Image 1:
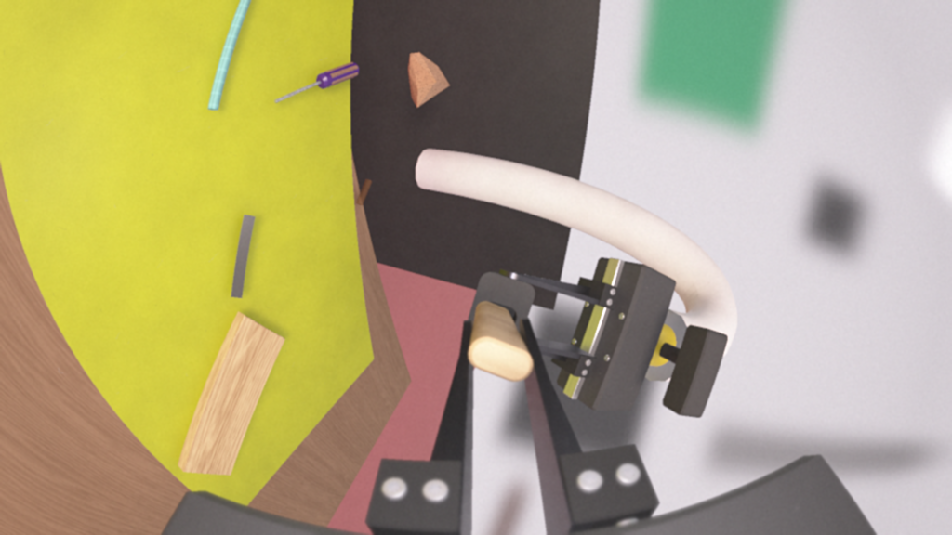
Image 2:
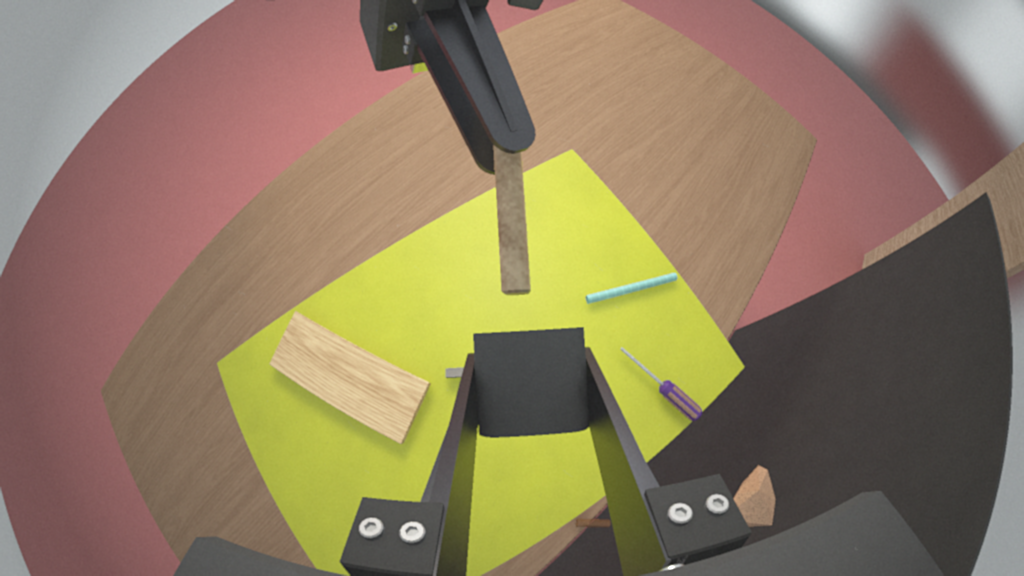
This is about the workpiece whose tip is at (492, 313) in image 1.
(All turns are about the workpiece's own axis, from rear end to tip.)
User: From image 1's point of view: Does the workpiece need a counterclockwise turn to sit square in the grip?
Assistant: yes
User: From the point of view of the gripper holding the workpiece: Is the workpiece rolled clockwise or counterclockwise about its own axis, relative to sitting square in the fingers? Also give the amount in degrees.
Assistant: clockwise, 25°
